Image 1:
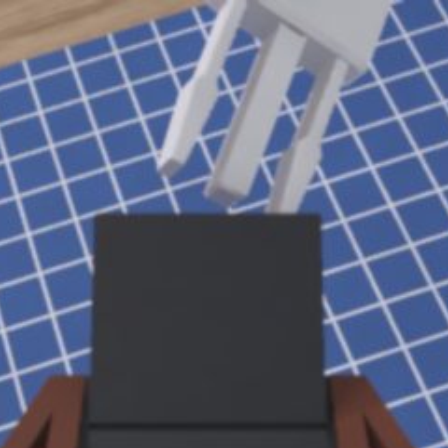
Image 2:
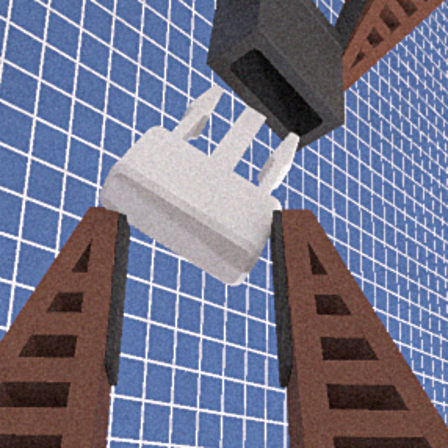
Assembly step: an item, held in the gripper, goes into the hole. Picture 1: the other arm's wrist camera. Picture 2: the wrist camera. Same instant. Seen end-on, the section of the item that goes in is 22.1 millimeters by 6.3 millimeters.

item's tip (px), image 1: [223, 198]
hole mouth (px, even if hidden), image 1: [207, 233]
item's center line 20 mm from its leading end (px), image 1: [269, 77]
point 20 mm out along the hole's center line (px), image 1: [207, 99]
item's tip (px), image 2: [250, 123]
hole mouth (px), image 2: [277, 95]
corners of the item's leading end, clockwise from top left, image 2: [215, 83], [300, 137], [284, 161], [201, 109]
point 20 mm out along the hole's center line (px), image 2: [274, 159]
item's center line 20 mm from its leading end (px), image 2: [221, 164]
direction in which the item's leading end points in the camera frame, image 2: [0.30, -0.55, 0.78]
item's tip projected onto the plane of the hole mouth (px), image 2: [252, 100]
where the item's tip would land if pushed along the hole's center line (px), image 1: [223, 247]
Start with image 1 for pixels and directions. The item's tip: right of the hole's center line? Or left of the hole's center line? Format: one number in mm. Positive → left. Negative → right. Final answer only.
-2.3
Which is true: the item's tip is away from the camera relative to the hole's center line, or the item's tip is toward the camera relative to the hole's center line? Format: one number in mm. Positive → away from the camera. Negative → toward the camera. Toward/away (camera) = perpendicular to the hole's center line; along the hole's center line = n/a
4.9
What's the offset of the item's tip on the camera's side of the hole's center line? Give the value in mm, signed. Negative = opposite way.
-4.9
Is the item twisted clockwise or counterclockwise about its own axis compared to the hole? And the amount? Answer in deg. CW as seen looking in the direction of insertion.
24° counterclockwise
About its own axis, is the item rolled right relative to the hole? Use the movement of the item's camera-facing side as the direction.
yes
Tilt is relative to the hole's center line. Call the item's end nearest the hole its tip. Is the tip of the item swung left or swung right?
It's swung left.
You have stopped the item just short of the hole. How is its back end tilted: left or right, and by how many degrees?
Right, 20°
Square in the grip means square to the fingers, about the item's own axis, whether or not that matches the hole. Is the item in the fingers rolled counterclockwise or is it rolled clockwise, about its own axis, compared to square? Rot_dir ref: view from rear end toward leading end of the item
clockwise
